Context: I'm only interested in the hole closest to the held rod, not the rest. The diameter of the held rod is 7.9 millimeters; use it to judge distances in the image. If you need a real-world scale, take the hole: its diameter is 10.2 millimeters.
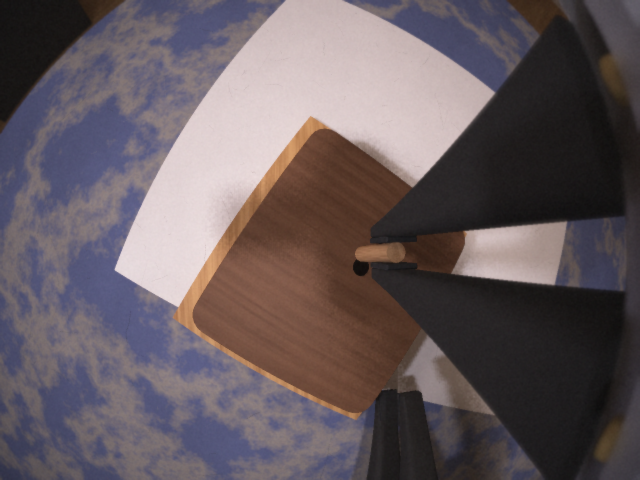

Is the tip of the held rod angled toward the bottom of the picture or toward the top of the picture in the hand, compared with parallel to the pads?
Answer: down

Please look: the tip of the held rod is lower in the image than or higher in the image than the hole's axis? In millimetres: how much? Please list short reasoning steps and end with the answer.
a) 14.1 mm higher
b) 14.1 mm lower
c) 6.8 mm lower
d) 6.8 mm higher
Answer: Tip at (362, 253), hole at (361, 266)
Gap along the axis ≈ 6.0 mm
Pushed straight in, it lands at (358, 254)
Its miss has a component of 12.7 px toward the top of the picture
Scale that way ≈ 1.88 px/mm
Offset = 12.7 / 1.88 = 6.8 mm
Final answer: d
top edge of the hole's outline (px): (362, 257)
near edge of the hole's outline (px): (352, 266)
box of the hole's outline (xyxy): [352, 257, 370, 276]
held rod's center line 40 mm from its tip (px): (395, 252)
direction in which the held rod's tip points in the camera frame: [-0.18, 0.05, 0.98]
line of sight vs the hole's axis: 18 deg
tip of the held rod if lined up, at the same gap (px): (365, 267)
